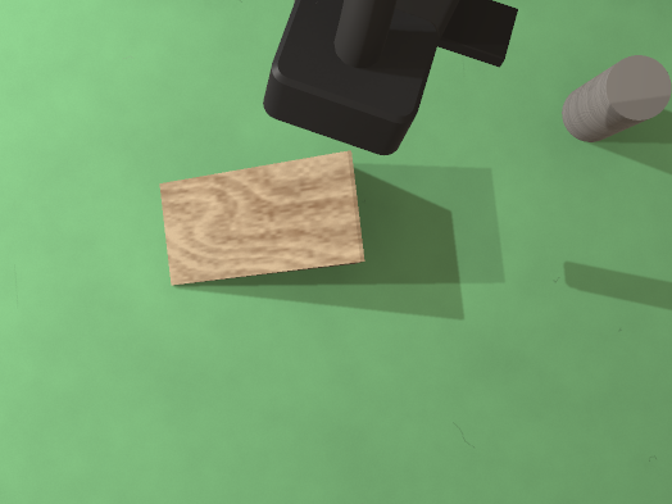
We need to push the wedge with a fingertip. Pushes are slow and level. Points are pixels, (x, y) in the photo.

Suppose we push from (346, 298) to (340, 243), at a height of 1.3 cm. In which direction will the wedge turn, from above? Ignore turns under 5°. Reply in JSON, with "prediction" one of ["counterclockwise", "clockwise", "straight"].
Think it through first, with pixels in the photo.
In the photo, it goes mostly up.
The center of mass is at (285, 218).
The push's line passes right of the center of mass.
Pushing up, right of the center of mass, turns it counterclockwise.
Answer: {"prediction": "counterclockwise"}
